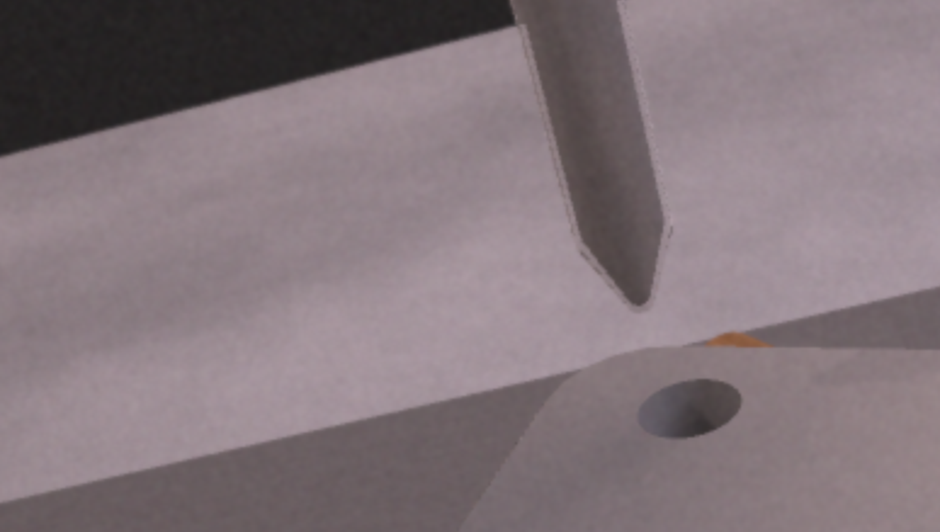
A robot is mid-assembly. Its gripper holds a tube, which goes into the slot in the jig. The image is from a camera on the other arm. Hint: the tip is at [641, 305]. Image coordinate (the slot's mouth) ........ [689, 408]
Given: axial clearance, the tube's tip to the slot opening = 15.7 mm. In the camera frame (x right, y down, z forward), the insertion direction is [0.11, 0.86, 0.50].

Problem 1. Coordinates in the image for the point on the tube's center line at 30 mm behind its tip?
[576, 35]
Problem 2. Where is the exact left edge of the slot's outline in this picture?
[637, 419]
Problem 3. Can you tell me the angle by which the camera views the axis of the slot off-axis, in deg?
58 degrees
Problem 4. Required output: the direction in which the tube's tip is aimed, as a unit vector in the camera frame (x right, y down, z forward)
[0.10, 0.80, 0.59]
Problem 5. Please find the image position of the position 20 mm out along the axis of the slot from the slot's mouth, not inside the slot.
[655, 244]
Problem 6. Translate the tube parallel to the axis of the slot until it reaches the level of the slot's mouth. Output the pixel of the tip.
[669, 434]
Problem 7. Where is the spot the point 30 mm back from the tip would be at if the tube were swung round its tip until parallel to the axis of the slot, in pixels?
[578, 20]
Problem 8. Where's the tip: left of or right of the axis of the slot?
left
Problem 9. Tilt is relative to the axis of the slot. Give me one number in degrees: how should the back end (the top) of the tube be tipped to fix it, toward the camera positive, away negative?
-6°
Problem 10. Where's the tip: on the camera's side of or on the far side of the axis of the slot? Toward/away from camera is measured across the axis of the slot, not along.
camera's side
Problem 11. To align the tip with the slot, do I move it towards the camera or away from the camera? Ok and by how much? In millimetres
away, 4 mm
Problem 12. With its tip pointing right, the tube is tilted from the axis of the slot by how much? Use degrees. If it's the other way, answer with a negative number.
+1
